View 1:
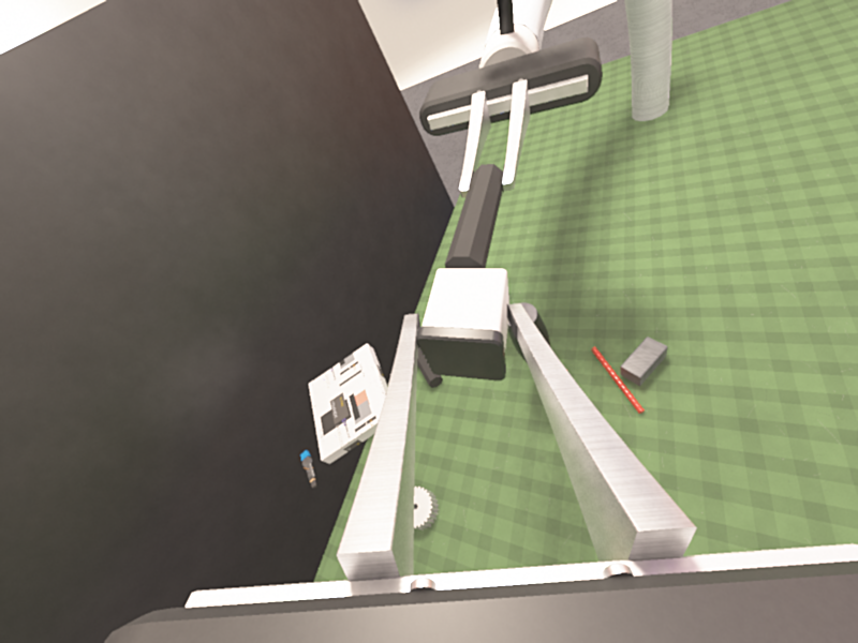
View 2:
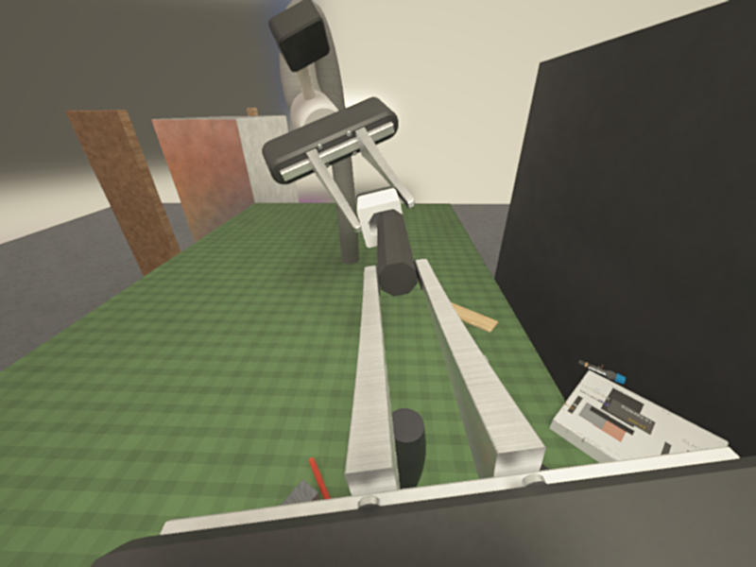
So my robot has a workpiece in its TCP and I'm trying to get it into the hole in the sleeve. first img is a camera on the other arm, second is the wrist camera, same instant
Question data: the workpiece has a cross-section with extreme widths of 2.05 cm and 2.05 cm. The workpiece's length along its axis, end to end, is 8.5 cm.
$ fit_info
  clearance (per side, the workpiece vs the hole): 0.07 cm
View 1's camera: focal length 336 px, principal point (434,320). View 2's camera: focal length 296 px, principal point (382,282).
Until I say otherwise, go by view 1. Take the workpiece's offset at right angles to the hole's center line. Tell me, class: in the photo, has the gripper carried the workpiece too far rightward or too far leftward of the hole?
It has carried it too far leftward.
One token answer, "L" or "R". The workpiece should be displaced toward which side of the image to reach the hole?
R
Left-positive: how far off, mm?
7.8 mm
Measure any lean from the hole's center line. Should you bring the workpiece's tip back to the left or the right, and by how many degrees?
The right, 2.2°
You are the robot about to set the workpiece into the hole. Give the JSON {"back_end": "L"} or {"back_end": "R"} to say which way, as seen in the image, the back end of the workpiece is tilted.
{"back_end": "R"}
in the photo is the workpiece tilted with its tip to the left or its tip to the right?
left
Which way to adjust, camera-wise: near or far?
Far.
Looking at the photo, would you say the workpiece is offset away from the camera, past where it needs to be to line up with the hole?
No
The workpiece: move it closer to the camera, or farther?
Farther
